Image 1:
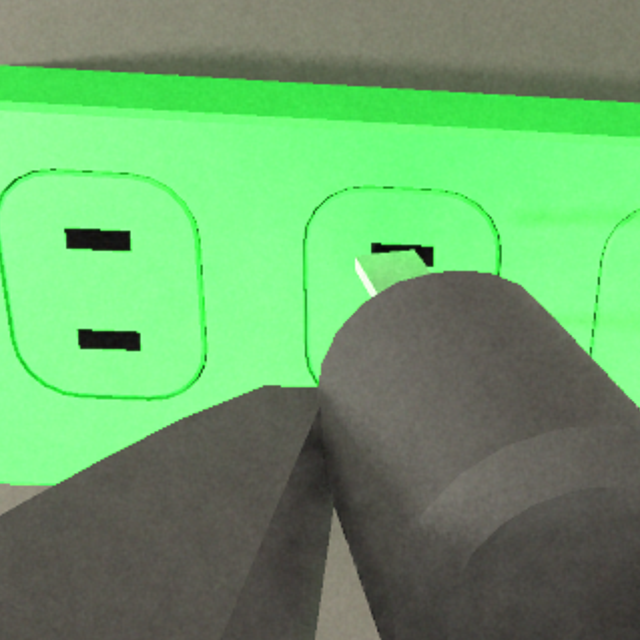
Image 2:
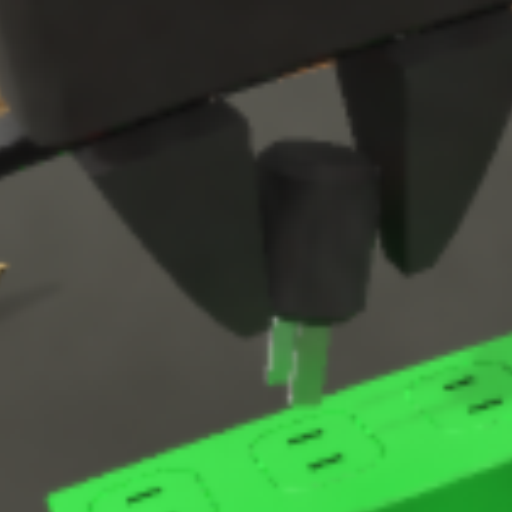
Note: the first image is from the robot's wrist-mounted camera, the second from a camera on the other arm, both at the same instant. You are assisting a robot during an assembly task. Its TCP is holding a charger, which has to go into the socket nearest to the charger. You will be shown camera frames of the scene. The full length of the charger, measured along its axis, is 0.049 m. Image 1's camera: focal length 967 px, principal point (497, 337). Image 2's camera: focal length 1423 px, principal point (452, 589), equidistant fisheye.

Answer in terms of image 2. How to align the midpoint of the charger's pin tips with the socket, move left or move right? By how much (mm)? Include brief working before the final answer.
Tip at (292, 394), socket at (315, 449)
Gap along the axis ≈ 11.5 mm
Pushed straight in, it lands at (303, 444)
Its miss has a component of 10.1 px left
Scale that way ≈ 4.97 px/mm
Offset = 10.1 / 4.97 = 2.0 mm
Answer: Right, 2.0 mm
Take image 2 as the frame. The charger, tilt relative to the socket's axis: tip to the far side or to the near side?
Near side
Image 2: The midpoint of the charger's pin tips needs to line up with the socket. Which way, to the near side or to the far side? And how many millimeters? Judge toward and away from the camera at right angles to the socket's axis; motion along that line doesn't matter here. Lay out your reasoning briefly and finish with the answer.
Image 2: tip at (292, 394), socket at (315, 449)
Image 1: tip at (385, 313), socket at (401, 304)
Let g be the gap along the axis, d the offset away from image 2's camera, and s the offset to the right in image 2
s ≈ -2.0 mm
In image 2 it looks 11.7 mm out along the axis: 0.88 g + 0.47 d = 11.7
In image 1 it looks 1.1 mm out along the axis: 0.39 g - 0.91 d + 0.12 s = 1.1
Solving: g = 11.5 mm, d = 3.4 mm
Answer: Near side, 3.4 mm
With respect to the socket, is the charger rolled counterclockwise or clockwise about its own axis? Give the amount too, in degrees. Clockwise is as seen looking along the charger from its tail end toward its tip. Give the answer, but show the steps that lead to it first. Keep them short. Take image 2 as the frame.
Across its tip, its midline runs from (277, 395) to (307, 393)
Matched to the socket, that would run from (277, 395) to (307, 394)
So it's rolled about 2° counterclockwise
Answer: Counterclockwise, 2°
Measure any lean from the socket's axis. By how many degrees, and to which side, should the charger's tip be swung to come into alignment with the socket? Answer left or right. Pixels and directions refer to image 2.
18 degrees, right
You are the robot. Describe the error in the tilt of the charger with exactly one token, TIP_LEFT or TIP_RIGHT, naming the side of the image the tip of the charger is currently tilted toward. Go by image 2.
TIP_LEFT
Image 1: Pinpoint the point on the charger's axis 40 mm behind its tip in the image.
(519, 538)
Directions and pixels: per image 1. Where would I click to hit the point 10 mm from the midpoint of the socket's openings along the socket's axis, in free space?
(396, 339)
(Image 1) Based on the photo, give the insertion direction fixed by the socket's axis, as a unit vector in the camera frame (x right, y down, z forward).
[-0.04, -0.41, 0.91]
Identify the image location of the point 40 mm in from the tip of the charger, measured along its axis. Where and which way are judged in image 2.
(315, 199)
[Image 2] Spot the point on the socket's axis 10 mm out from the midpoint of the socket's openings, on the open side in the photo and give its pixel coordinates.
(305, 405)
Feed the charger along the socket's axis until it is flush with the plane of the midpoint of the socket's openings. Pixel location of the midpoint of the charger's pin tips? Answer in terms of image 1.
(392, 275)
